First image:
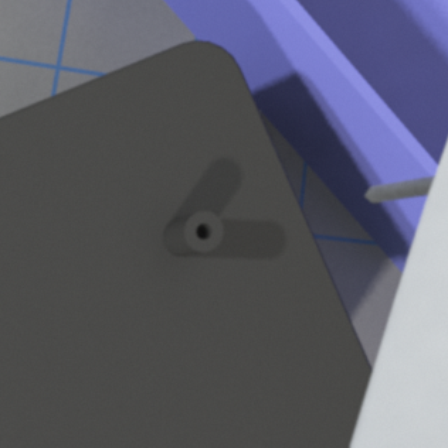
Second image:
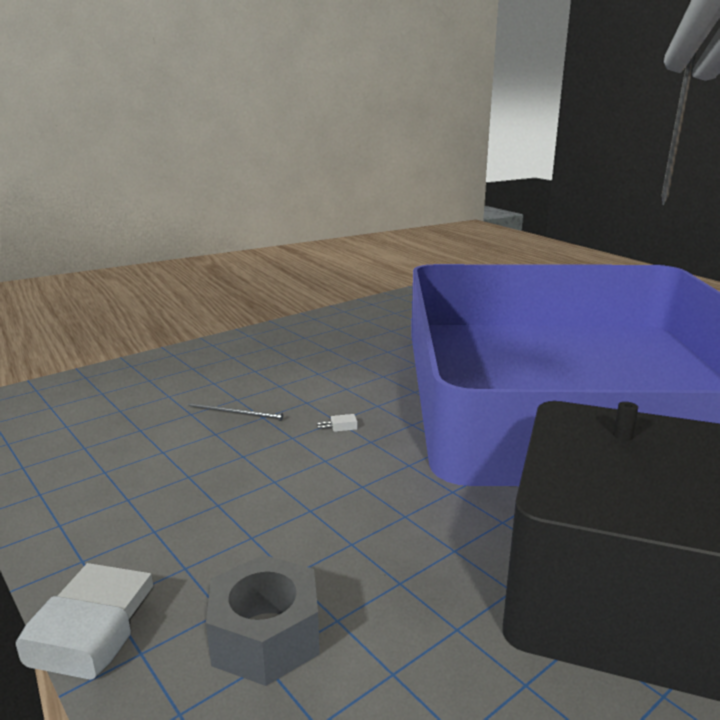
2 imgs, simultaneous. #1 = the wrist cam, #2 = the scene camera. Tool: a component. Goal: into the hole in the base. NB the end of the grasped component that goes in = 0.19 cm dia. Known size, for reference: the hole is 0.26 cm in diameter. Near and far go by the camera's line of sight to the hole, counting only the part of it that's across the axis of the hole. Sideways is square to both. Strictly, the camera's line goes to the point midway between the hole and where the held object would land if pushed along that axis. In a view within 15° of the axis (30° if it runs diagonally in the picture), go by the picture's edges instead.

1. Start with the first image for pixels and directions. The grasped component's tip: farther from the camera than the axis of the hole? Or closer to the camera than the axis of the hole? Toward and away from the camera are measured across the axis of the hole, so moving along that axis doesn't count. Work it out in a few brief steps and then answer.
The first image: leading end at (365, 195), hole at (203, 231)
The second image: leading end at (663, 205), hole at (628, 405)
Let g be the gap along the axis, d the offset away from the first image's camera, and s the offset downward in the first image
s ≈ 0.3 mm
In the first image it looks 18.6 mm out along the axis: 0.31 g + 0.95 d = 18.6
In the second image it looks 59.3 mm out along the axis: 0.91 g + 0.42 d - 0.06 s = 59.3
Solving: g = 66.1 mm, d = -2.0 mm
Final answer: Closer
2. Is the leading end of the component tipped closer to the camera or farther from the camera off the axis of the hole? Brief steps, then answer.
Leading end at (365, 195)
10 mm back along its center line: (398, 190)
If it were straight, that would be at (403, 187)
The difference has a component of 5.3 px closer to the camera
At about 8.23 px/mm, that's 5.3 / 8.23 = 0.6 mm
Its tail end leans asin(0.6 / 10) = 3° that way, so its leading end points farther from the camera
Final answer: Farther
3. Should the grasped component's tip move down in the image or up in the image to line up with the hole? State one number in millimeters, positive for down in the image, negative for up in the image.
-0.3
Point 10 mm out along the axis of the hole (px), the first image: (224, 226)
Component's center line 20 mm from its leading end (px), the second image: (676, 133)
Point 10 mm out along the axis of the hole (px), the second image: (633, 378)
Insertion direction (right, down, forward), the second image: [0.00, 0.92, 0.39]
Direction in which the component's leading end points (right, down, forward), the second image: [0.01, 0.89, 0.45]
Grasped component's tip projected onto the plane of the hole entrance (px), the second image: (628, 408)
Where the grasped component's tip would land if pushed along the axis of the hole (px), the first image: (192, 236)
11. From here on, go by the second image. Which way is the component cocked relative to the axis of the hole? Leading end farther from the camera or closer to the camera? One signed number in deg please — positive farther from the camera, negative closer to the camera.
+4
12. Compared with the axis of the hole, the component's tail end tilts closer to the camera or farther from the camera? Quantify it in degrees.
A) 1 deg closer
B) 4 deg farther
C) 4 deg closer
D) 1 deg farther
C
